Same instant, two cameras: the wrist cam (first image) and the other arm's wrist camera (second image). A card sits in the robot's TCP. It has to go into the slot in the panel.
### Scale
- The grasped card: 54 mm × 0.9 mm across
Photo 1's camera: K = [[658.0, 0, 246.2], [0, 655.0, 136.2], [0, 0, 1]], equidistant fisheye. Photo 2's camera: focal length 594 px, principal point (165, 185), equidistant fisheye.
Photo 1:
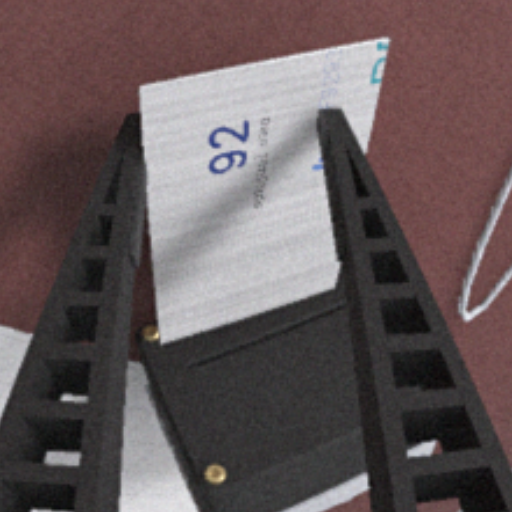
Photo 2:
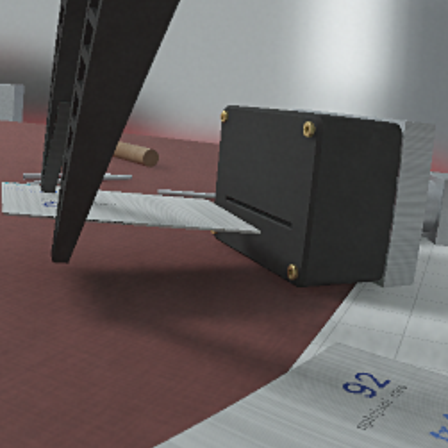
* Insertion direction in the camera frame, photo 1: [0.04, 0.78, 0.62]
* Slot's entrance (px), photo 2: (255, 211)
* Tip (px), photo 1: (250, 314)
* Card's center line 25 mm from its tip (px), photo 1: (255, 260)
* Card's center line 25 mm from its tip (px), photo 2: (169, 210)
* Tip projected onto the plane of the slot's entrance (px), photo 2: (262, 214)
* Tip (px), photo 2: (231, 214)
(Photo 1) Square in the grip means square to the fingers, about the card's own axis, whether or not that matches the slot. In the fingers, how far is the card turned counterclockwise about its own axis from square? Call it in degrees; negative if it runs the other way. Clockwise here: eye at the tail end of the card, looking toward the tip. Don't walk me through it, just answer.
21.7
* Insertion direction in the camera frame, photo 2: [0.94, 0.02, 0.35]
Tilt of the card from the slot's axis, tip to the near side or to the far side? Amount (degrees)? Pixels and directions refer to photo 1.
1.4° to the far side
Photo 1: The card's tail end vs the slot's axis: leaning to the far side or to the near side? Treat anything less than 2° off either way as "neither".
neither
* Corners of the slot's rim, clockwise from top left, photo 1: (189, 363), (345, 301), (347, 304), (191, 367)
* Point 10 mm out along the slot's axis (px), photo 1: (270, 315)
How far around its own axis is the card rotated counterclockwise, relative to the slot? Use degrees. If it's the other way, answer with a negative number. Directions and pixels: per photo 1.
-0.8
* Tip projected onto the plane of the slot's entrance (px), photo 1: (252, 341)
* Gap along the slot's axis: 13.9 mm
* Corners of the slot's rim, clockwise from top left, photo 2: (227, 197), (289, 224), (289, 227), (227, 200)
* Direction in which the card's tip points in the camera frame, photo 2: [0.95, 0.09, 0.29]
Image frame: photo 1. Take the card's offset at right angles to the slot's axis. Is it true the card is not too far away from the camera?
Yes
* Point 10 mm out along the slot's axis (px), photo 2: (233, 211)
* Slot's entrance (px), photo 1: (271, 334)
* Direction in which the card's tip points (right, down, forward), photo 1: [-0.05, 0.77, 0.64]
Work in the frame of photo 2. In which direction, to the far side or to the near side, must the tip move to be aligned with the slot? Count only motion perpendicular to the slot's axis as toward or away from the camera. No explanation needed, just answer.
Far side
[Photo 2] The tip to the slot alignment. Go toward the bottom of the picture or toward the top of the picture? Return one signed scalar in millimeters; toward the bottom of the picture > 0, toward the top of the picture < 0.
-1.5
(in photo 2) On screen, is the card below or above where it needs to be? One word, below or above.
below
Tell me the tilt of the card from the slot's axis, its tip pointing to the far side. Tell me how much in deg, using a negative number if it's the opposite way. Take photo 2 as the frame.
-3.2
